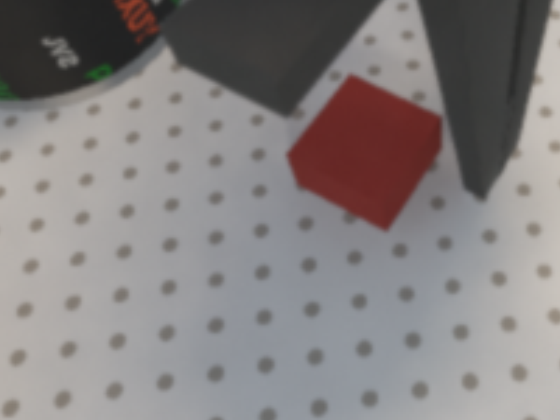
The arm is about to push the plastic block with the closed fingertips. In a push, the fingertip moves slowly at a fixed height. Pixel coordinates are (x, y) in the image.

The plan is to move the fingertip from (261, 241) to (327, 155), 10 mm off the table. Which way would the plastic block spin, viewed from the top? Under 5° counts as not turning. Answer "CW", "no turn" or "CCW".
CW
